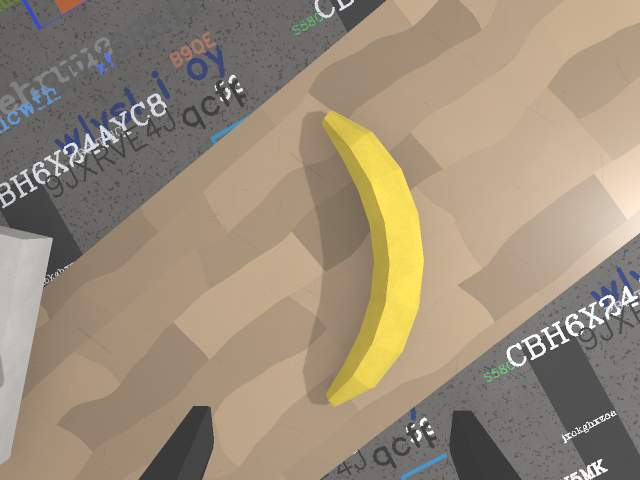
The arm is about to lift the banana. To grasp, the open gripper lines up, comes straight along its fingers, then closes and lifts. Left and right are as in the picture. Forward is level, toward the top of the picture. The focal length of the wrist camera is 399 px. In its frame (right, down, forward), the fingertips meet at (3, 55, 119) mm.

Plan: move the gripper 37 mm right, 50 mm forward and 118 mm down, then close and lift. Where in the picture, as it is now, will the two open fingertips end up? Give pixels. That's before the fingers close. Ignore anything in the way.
(334, 240) and (456, 241)

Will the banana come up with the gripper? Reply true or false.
true

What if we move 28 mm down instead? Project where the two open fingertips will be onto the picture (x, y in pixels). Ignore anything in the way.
(234, 386) and (428, 388)

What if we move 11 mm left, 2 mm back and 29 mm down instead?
(205, 390) and (396, 392)

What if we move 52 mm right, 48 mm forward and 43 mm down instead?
(373, 253) and (554, 254)

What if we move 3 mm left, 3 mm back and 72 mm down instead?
(251, 355) and (400, 357)

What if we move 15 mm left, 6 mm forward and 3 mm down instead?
(168, 397) and (399, 401)

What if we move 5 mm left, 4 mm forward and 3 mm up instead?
(194, 414) and (438, 418)
